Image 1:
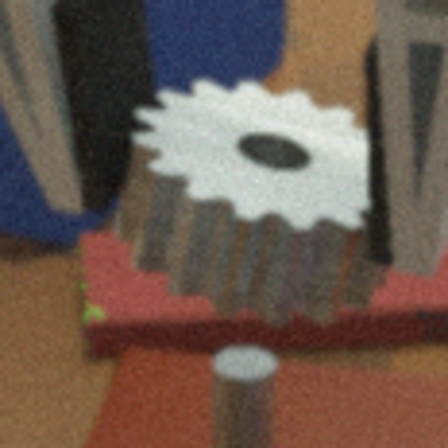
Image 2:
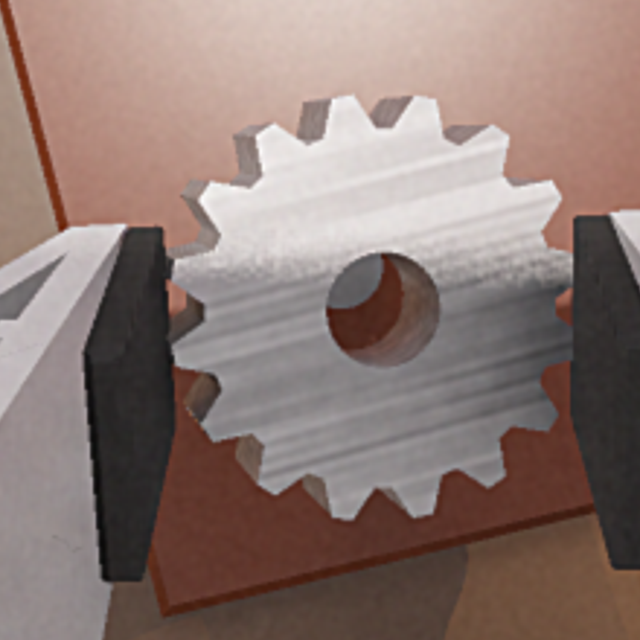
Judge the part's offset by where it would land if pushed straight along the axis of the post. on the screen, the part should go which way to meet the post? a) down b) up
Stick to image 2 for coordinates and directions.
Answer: b

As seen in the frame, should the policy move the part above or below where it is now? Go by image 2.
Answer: Above

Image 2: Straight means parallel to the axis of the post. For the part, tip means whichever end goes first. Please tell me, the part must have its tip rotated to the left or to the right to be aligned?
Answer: To the right.

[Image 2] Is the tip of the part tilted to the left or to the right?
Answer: The tip is tilted to the left.

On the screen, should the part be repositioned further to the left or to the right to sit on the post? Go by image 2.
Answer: It should be repositioned further to the left.

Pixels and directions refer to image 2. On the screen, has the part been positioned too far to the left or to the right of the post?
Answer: It has been positioned too far to the right.

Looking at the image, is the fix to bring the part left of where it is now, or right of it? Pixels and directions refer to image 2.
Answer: The fix is to bring it left.
